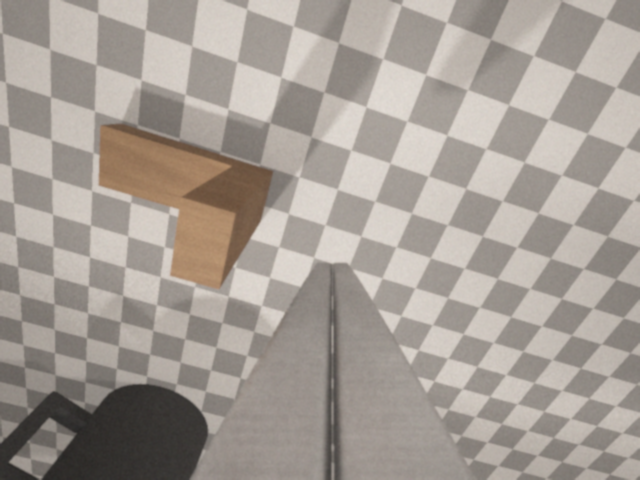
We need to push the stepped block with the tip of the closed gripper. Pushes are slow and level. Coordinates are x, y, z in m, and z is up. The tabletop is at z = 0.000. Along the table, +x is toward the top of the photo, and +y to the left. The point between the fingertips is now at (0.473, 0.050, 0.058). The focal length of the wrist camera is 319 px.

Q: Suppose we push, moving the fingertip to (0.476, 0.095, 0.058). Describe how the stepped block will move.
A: It slides, and turns clockwise by about 15° (seen from above).

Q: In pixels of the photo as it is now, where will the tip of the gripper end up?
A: (201, 259)
